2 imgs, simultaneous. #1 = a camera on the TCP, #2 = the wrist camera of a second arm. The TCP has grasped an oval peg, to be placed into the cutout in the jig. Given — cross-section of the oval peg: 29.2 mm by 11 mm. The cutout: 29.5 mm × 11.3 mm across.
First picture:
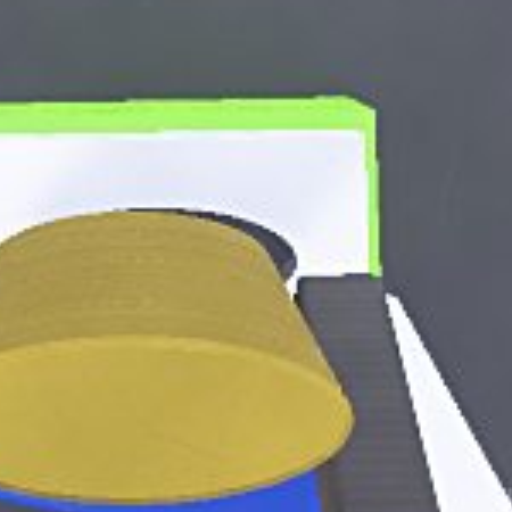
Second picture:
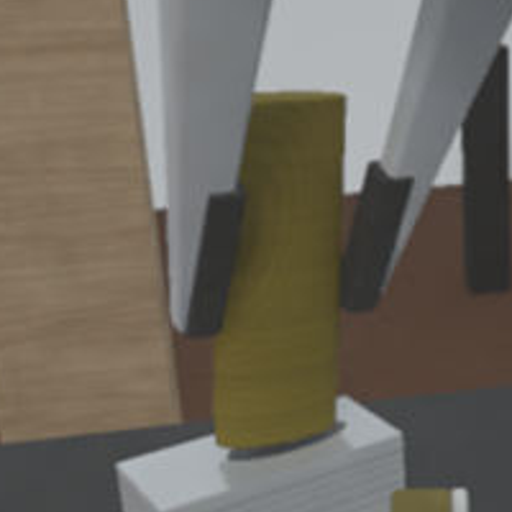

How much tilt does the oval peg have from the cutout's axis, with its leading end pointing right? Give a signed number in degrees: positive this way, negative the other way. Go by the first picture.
-5
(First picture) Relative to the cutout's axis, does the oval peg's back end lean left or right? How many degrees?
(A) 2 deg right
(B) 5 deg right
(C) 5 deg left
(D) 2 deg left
B
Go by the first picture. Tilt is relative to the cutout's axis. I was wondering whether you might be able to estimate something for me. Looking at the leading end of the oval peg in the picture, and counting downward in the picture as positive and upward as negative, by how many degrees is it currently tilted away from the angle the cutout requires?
-2°
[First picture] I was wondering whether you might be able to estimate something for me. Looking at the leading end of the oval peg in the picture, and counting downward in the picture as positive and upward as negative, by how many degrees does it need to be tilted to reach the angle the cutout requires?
+2°
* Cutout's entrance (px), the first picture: (154, 262)
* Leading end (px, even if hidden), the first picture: (128, 264)
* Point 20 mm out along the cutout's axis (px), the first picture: (140, 283)
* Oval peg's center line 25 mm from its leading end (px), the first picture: (129, 302)
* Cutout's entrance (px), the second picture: (288, 439)
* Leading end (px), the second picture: (277, 433)
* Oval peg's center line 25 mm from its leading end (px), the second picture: (278, 328)
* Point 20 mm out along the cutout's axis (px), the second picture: (280, 357)
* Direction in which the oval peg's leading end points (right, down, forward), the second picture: [-0.06, 0.93, 0.37]
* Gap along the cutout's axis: 2 mm
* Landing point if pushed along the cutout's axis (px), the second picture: (277, 442)
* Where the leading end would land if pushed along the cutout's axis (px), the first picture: (130, 262)
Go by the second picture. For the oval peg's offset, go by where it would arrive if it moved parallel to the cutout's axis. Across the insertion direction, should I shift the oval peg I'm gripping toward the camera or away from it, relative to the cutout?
I should shift it away from the camera.
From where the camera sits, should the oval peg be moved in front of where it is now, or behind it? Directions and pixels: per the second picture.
behind
